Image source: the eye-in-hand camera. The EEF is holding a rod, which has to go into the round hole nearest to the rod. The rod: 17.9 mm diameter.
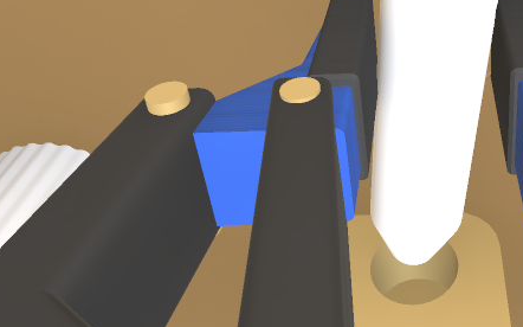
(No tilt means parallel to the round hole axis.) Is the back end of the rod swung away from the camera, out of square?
No
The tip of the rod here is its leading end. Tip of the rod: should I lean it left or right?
Right.
